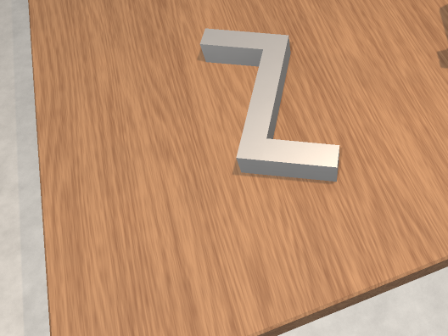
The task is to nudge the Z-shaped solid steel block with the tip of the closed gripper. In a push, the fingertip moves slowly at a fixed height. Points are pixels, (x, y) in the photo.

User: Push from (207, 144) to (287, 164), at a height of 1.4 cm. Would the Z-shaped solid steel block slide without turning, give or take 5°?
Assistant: No.
